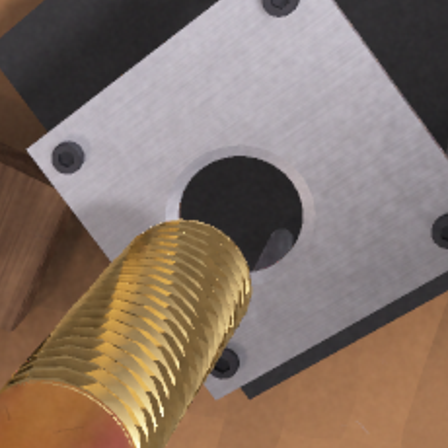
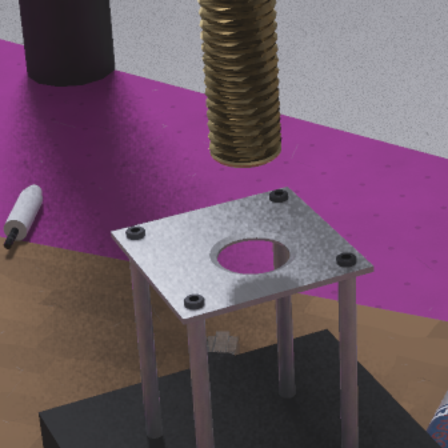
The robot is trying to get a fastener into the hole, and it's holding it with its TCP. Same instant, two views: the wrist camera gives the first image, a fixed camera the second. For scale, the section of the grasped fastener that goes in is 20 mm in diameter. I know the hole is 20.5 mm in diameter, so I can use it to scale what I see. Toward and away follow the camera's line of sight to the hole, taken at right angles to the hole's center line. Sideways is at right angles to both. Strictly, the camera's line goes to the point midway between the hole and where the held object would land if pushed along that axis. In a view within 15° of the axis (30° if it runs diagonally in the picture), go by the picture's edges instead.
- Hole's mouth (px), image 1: (238, 217)
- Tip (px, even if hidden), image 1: (185, 280)
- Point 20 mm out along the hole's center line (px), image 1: (216, 255)
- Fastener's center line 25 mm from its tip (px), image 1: (138, 344)
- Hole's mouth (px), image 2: (253, 252)
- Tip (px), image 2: (245, 151)
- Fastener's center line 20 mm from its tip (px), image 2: (241, 83)
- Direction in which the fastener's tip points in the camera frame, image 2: [0.05, 0.83, 0.56]
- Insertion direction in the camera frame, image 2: [0.05, 0.85, 0.53]
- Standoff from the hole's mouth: 32.2 mm
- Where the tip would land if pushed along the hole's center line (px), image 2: (251, 256)
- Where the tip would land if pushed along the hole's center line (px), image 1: (225, 216)
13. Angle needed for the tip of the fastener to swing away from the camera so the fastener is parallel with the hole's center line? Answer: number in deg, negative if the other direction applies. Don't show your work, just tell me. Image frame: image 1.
1
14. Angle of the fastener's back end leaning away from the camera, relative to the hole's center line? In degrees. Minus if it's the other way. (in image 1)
1
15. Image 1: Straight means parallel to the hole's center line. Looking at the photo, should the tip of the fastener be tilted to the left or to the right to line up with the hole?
To the left.
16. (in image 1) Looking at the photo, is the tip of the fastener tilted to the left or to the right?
To the right.
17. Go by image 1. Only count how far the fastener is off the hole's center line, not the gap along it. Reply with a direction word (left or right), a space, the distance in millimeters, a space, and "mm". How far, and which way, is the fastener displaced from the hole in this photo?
left 1.9 mm
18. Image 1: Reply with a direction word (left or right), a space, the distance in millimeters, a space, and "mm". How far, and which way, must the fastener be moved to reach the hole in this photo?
right 1.9 mm
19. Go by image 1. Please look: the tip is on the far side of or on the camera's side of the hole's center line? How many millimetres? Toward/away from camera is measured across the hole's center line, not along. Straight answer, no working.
1.0 mm to the far side
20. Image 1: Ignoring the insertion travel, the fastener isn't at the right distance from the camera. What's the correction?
Bring it closer to the camera.
